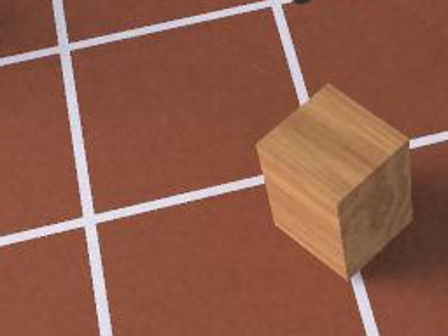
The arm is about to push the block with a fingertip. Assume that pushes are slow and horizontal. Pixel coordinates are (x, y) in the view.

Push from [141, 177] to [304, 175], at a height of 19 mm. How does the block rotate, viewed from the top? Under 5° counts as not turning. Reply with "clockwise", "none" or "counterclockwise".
none
